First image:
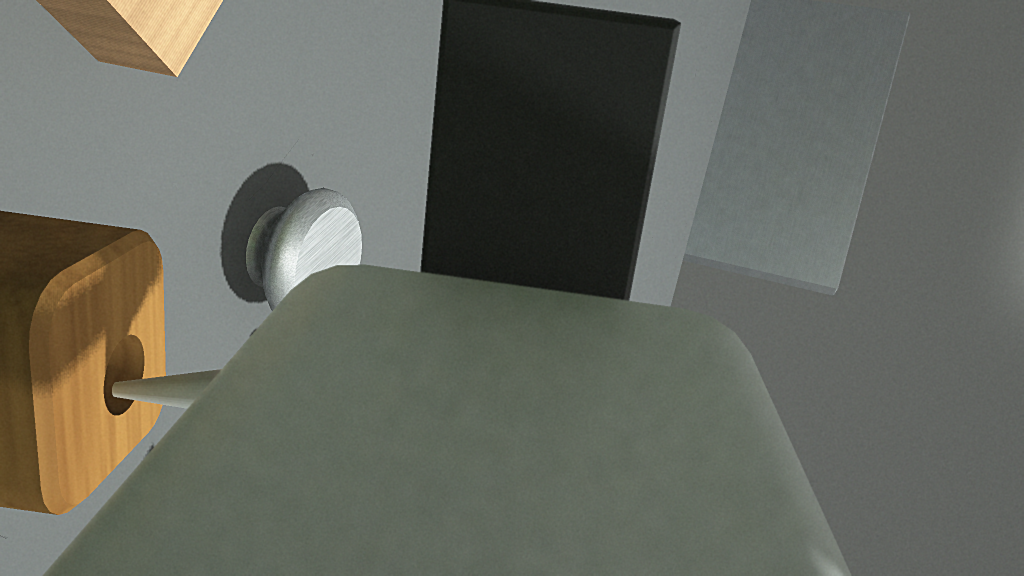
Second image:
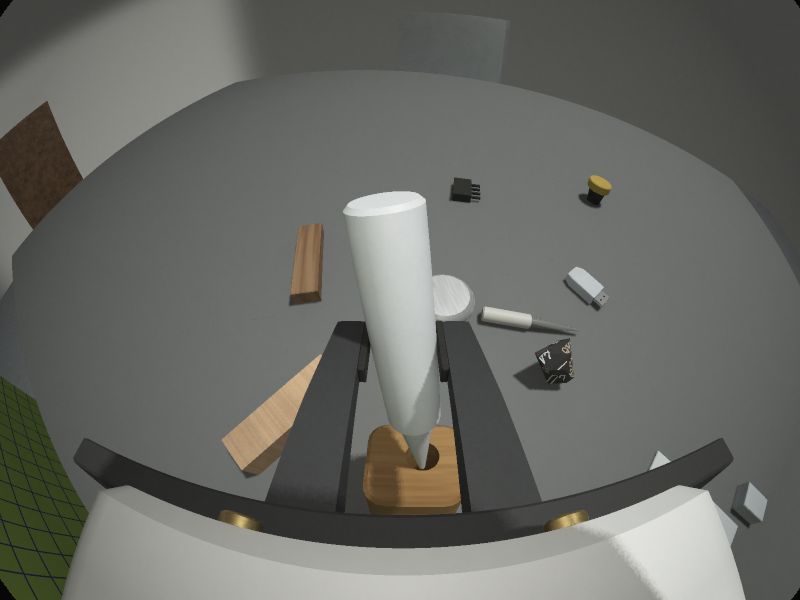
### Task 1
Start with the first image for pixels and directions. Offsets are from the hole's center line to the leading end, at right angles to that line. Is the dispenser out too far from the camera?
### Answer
No
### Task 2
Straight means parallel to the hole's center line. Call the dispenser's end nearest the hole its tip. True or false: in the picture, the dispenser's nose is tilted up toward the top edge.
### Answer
False
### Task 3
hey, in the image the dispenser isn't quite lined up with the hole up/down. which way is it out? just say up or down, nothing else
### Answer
down
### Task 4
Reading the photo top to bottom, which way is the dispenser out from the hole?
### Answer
Toward the bottom
